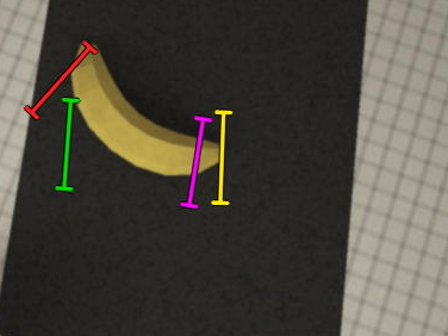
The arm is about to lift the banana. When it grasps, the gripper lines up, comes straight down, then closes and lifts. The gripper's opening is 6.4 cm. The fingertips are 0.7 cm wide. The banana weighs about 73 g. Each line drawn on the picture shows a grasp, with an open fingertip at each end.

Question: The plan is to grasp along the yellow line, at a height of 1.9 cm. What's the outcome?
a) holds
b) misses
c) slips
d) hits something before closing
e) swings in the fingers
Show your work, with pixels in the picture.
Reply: Open fingertips: [220, 202] and [223, 112]
Way in: clear.
Between the pads: nothing. They close 0.7 cm short of it.
Answer: b
